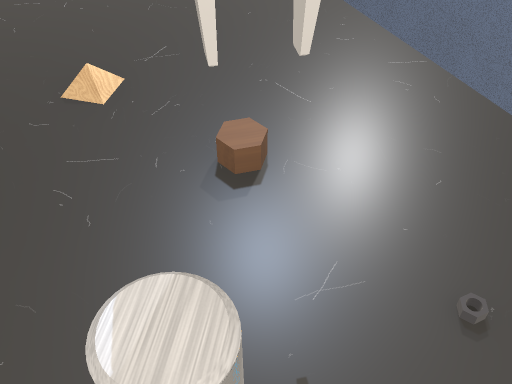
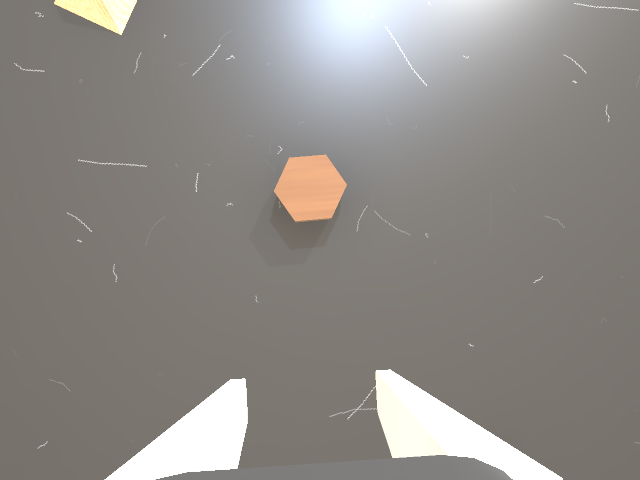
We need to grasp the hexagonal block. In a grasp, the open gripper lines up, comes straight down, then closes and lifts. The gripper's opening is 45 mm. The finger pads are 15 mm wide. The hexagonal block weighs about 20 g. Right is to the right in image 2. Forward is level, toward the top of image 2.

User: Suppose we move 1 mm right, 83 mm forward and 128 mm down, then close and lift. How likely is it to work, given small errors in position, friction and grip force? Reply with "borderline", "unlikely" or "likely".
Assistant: borderline

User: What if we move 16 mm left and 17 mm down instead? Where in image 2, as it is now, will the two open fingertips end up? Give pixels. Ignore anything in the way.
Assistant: (210, 383) and (327, 376)
